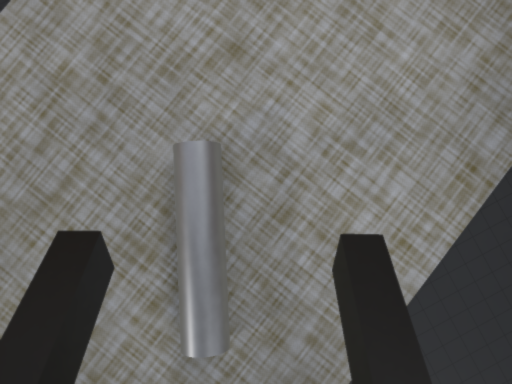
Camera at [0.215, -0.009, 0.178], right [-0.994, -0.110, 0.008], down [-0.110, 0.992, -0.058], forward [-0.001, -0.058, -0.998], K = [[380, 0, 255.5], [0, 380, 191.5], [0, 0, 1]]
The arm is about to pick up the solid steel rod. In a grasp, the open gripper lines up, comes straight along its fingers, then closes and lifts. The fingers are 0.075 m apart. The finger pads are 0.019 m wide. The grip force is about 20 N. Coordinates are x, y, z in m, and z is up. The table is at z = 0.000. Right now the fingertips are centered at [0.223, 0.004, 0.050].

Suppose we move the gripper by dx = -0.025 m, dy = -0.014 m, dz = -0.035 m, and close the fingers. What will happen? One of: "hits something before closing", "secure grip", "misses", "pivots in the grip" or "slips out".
hits something before closing

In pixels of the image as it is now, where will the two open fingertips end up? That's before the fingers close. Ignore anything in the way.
[203, 213] and [379, 215]

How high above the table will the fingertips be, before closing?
0.016 m

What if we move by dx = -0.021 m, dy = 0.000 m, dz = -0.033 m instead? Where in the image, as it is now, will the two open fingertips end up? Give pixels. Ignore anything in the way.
[188, 244] and [367, 246]
